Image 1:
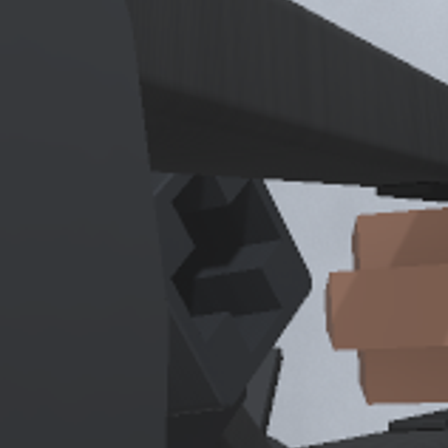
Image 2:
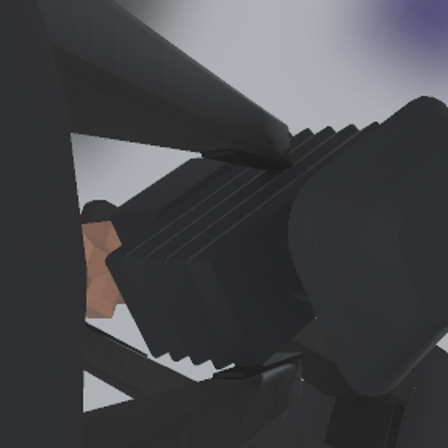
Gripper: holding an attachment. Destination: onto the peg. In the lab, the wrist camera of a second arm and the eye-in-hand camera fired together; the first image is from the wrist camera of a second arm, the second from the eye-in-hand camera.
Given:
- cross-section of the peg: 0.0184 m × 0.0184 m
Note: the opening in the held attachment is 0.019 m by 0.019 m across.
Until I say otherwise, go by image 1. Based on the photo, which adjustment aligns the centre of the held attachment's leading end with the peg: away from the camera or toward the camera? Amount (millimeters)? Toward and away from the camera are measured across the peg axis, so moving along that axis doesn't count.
toward, 0.2 mm

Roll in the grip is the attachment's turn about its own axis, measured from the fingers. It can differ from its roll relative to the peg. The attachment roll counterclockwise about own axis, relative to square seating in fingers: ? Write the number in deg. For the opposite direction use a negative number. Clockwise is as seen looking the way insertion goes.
29.5

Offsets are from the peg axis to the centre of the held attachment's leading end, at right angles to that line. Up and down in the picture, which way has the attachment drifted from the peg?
Up

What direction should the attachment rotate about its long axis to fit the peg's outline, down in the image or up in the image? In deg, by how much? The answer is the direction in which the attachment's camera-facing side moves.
up, 33.9 degrees

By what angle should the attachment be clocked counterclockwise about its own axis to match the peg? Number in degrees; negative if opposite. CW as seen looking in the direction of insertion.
33.9

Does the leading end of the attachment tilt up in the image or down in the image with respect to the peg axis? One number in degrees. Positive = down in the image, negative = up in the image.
-4.6

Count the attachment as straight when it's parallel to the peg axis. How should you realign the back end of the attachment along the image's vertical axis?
Tilt it up
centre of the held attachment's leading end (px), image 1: (229, 257)
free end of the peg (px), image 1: (364, 309)
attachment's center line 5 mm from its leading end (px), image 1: (190, 264)
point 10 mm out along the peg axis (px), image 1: (280, 314)
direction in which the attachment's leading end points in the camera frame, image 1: [0.88, -0.16, -0.44]
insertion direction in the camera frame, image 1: [0.89, -0.08, -0.44]
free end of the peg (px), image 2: (118, 268)
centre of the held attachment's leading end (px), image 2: (177, 236)
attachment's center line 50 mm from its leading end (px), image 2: (368, 241)
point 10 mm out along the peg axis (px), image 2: (148, 267)
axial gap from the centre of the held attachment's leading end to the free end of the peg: 16.0 mm
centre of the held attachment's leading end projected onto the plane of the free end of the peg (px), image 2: (128, 240)
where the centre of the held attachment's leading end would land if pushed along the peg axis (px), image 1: (361, 247)
